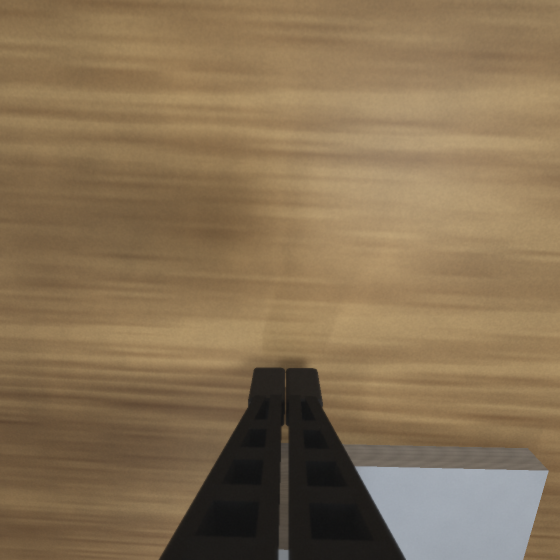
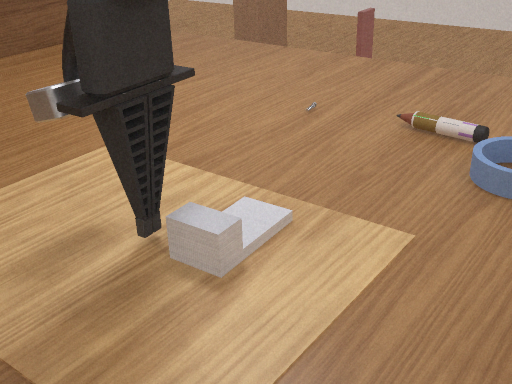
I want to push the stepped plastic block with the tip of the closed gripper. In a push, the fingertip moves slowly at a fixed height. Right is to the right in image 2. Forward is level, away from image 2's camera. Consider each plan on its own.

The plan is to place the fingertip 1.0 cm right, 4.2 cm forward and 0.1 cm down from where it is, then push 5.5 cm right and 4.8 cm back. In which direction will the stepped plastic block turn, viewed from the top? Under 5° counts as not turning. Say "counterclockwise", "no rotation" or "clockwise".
clockwise

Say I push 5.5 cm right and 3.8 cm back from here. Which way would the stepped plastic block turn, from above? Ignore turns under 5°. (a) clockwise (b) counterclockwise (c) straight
b

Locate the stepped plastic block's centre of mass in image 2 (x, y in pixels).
(221, 233)

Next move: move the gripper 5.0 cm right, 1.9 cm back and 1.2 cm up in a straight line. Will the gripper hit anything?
Yes

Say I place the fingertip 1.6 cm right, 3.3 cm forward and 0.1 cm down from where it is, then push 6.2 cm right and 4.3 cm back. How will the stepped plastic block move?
It slides, and turns clockwise by about 35° (seen from above).

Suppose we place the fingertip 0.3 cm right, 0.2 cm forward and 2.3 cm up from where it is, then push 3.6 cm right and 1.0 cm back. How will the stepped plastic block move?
It slides along with almost no turn.

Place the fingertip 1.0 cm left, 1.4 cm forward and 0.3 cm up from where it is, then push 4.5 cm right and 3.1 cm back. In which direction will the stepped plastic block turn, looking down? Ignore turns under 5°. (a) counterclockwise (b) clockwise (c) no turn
a

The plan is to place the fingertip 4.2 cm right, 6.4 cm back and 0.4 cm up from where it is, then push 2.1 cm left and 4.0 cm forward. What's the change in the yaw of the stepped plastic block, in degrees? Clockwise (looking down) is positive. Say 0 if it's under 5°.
15

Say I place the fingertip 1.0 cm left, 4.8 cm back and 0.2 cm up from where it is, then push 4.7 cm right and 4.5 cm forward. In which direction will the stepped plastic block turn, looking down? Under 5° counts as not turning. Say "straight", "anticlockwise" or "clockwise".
straight

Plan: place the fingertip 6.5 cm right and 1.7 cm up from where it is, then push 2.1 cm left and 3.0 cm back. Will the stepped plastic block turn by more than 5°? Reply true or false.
false

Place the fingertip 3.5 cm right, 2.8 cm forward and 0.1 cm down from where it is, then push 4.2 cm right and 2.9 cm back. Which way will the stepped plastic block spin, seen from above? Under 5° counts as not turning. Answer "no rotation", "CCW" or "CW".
CW

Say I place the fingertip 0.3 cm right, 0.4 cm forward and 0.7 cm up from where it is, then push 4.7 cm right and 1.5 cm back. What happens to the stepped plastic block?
It slides along with almost no turn.

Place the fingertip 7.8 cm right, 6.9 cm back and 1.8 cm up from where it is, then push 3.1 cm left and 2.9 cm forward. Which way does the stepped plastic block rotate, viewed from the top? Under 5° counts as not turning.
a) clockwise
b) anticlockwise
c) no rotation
a

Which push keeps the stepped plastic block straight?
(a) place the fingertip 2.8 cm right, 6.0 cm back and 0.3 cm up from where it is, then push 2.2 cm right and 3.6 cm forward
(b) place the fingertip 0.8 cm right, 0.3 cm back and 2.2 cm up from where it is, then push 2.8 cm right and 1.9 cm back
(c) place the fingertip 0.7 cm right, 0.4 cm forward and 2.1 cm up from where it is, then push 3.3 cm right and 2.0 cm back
(a)
